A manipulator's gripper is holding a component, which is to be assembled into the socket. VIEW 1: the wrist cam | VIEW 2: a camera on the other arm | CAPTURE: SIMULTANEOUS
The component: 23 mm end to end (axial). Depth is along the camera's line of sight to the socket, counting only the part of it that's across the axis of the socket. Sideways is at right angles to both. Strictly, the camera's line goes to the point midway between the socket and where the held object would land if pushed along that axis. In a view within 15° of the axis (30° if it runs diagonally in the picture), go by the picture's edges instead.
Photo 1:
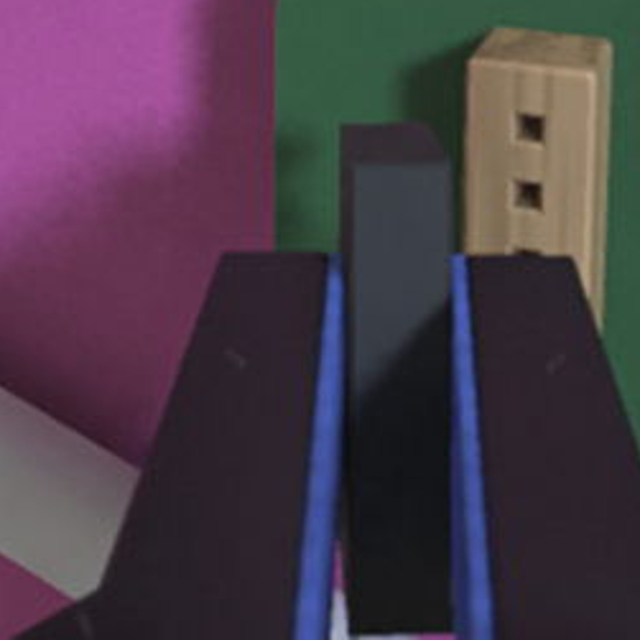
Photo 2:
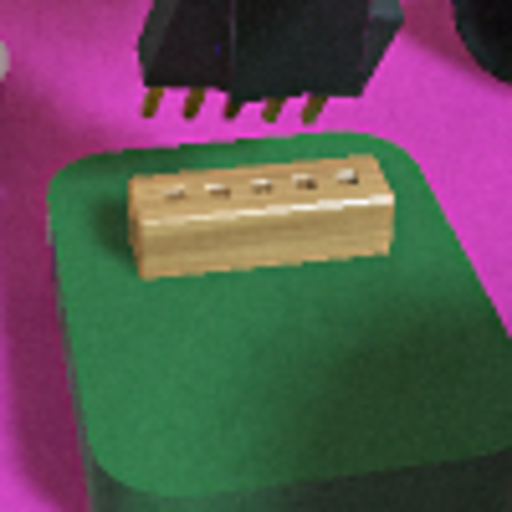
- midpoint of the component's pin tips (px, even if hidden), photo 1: (375, 290)
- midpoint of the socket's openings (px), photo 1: (523, 264)
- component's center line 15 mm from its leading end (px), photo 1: (390, 354)
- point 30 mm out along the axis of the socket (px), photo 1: (410, 510)
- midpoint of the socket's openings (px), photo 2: (261, 186)
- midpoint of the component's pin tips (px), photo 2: (228, 116)
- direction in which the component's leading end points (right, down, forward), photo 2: [-0.31, 0.57, 0.76]
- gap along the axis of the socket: 4 mm
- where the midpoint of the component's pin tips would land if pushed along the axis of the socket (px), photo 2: (227, 141)
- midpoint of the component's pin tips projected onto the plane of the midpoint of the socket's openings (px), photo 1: (389, 268)
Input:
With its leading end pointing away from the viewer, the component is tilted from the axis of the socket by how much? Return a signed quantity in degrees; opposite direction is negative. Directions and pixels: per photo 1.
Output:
21
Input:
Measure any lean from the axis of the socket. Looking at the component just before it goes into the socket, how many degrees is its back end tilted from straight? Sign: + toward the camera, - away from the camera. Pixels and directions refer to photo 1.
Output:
+21°
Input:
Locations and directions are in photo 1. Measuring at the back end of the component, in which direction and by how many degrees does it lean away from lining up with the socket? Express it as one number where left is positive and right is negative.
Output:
-13°
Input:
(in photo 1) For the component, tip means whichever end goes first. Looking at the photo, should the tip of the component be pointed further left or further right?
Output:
It should be pointed further right.
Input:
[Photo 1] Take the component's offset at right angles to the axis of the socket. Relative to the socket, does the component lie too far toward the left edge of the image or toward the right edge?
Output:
It lies too far toward the left edge.
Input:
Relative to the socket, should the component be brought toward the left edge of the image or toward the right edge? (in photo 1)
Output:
It should be brought toward the right edge.
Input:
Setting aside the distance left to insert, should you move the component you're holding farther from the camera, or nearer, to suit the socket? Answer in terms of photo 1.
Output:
Nearer
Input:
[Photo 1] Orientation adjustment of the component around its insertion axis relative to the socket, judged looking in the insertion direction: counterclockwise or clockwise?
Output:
clockwise
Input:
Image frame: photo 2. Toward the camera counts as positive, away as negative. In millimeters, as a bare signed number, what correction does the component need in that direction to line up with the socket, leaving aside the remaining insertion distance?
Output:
10
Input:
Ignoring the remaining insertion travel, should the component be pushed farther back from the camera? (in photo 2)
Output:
No.
